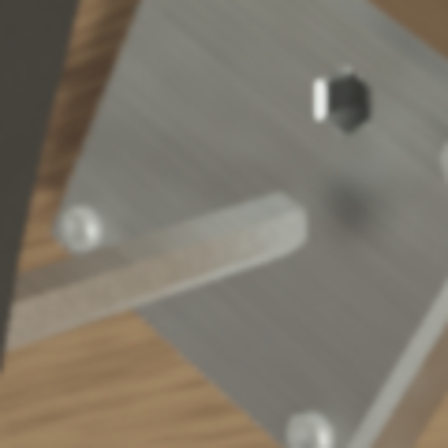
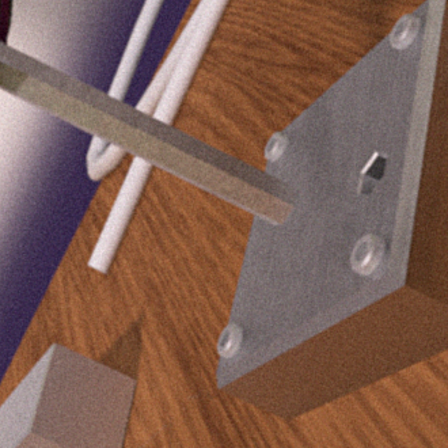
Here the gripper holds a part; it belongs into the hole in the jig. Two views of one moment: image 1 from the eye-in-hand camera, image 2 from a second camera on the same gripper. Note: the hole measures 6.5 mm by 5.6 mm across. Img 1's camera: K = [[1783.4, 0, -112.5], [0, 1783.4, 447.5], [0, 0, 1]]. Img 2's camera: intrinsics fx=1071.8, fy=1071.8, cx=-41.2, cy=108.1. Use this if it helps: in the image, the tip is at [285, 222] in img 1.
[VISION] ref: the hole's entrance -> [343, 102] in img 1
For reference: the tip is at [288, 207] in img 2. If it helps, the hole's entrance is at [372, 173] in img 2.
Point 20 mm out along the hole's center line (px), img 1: [209, 144]
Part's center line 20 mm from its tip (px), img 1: [146, 268]
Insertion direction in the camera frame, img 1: [0.76, -0.30, 0.58]
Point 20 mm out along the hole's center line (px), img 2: [235, 109]
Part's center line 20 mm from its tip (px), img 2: [158, 143]
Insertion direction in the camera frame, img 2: [0.91, 0.42, 0.03]
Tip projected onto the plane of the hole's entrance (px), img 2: [323, 224]
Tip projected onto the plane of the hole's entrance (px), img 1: [320, 209]
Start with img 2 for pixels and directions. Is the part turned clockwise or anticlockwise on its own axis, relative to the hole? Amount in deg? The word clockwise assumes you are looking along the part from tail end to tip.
4.5 degrees anticlockwise
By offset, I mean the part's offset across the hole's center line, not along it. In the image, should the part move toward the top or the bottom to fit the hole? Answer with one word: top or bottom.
top
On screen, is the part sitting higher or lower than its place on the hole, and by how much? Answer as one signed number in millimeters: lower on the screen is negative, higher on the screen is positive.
-9 mm
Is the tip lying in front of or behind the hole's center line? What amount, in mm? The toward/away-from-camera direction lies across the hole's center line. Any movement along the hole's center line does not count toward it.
7 mm behind
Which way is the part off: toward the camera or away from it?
Away from the camera, 7 mm.
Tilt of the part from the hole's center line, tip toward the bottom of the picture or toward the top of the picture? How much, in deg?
1.1 degrees down
